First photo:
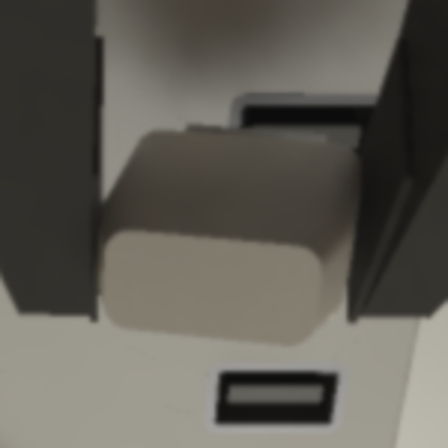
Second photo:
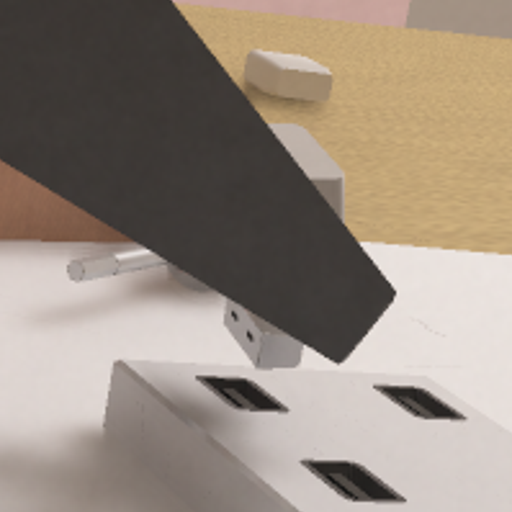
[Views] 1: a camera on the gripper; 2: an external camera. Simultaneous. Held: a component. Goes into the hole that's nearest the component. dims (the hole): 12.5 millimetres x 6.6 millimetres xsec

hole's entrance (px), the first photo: (307, 141)
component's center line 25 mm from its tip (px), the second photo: (293, 168)
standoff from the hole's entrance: 8.4 mm
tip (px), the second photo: (260, 345)
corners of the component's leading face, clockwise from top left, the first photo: (186, 122), (328, 134), (319, 207), (181, 194)
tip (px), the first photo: (253, 165)
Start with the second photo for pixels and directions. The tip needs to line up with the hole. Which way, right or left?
left
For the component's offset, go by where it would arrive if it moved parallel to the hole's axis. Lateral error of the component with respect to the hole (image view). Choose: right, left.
Right
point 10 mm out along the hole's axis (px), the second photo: (255, 321)
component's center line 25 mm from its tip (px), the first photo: (214, 276)
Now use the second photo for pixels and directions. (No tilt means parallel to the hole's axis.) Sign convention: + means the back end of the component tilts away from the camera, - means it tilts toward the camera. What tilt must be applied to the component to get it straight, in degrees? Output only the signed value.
+14
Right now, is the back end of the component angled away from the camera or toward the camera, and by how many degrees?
Toward the camera, 14 degrees
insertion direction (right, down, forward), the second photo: [-0.18, 0.92, 0.36]
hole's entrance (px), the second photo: (242, 393)
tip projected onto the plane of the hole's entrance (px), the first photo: (245, 124)
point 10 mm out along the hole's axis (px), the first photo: (321, 190)
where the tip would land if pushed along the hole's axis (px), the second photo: (249, 407)
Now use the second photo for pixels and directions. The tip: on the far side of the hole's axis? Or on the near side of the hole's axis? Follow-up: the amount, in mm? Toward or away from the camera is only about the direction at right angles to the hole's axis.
near side, 5.9 mm
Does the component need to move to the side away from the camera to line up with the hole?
Yes
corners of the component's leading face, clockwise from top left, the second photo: (221, 323), (264, 321), (300, 368), (256, 370)
